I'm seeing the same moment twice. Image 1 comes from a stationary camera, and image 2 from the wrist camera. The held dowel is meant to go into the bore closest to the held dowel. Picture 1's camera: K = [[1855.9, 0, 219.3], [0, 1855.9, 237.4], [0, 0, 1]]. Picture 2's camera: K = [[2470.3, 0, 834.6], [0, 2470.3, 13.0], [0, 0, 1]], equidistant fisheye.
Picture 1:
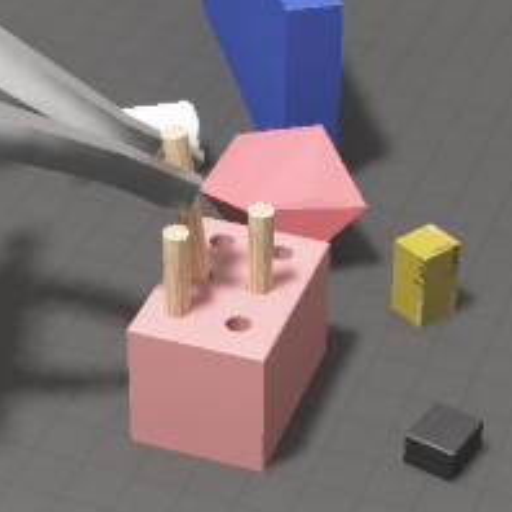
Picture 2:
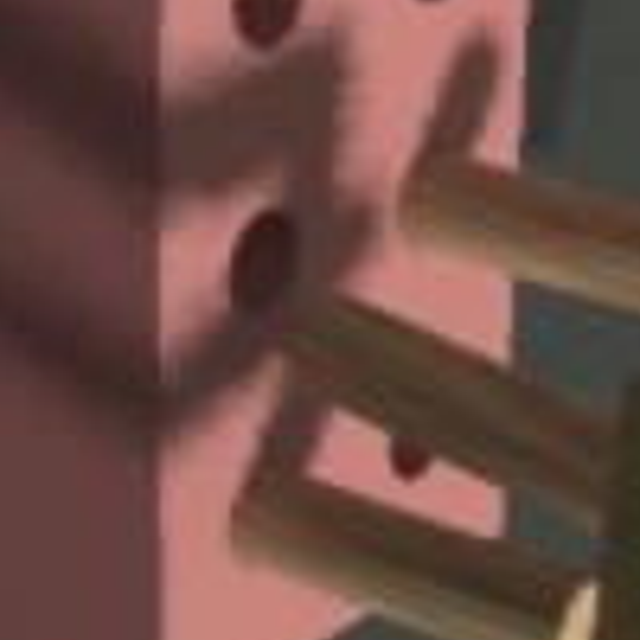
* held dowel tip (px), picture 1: (199, 278)
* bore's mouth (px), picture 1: (200, 274)
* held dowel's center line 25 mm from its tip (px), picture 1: (189, 219)
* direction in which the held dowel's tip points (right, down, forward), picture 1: [0.13, 0.80, 0.58]
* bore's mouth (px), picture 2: (265, 263)
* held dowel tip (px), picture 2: (301, 330)
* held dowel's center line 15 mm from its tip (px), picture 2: (442, 397)
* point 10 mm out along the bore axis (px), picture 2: (367, 294)
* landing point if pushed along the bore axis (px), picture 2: (278, 323)
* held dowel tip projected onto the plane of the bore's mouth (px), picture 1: (199, 284)

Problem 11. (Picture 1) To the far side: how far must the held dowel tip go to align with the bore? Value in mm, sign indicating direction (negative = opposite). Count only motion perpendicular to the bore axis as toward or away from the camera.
5.7

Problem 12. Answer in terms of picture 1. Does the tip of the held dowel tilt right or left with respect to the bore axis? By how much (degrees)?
7° right

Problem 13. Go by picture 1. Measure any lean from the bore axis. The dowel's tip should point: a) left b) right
a
